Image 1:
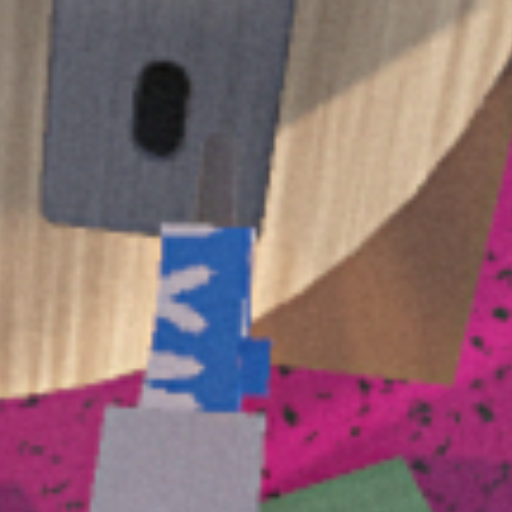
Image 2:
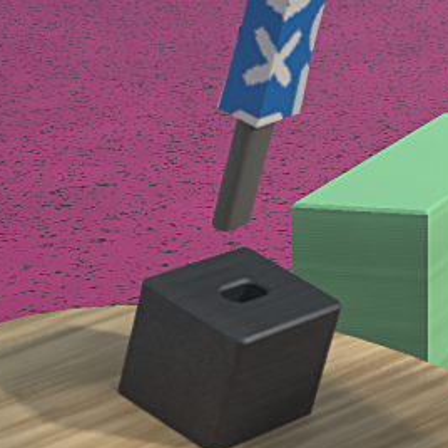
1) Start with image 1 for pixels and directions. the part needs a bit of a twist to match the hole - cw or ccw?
cw
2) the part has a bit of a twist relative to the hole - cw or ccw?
ccw
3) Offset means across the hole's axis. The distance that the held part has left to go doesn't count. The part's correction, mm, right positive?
-5 mm
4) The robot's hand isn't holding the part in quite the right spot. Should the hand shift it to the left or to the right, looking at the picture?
It should shift it to the left.
